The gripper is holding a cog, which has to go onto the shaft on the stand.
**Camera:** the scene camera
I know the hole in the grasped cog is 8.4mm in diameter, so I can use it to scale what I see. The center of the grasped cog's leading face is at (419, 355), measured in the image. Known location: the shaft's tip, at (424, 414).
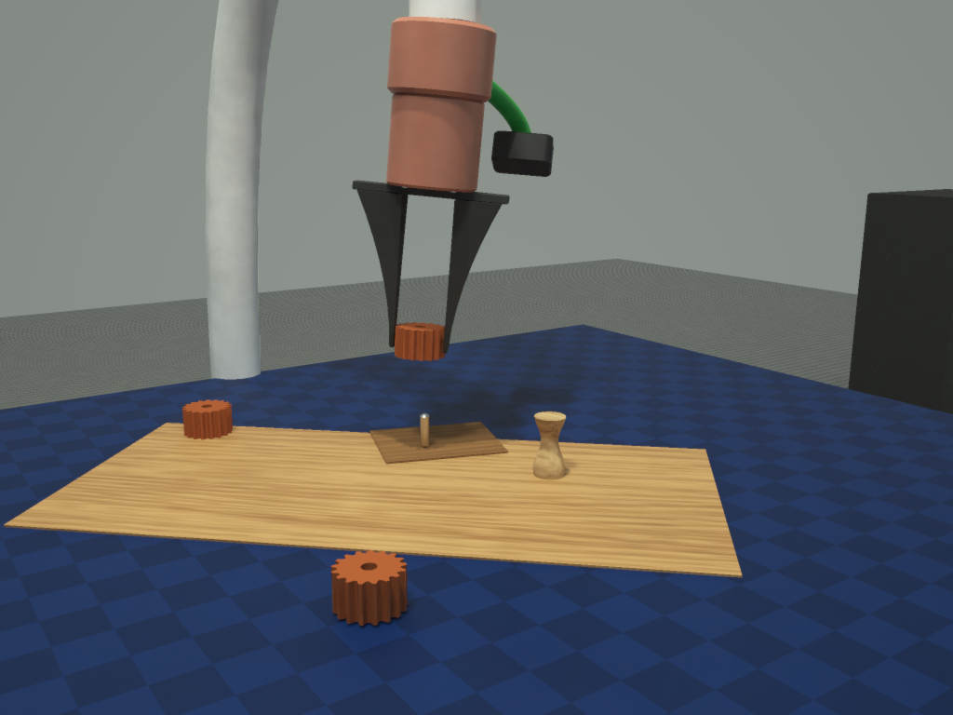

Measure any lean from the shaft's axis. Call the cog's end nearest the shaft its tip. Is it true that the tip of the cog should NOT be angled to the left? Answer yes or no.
yes
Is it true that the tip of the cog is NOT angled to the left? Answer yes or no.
no
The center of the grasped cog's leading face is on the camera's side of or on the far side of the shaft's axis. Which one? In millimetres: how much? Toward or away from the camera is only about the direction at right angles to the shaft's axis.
Hard to tell from this view: probably between 10.0 mm to the camera's side and 1.0 mm to the far side. I'd look again from closer, or from another side.
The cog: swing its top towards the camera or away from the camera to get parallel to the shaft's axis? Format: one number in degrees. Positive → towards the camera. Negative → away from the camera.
2
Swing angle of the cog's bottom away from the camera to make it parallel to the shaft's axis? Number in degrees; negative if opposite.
2
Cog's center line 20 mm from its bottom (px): (420, 328)
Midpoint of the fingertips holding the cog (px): (418, 349)
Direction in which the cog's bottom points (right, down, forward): [-0.05, 0.98, 0.20]
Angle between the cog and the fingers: 3 degrees
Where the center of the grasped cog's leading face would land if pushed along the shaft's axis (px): (420, 414)
